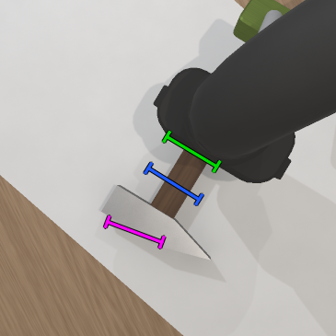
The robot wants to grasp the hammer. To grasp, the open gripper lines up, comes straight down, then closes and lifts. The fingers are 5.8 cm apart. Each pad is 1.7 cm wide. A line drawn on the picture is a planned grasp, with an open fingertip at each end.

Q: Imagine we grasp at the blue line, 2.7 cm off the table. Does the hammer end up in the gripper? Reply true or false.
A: false
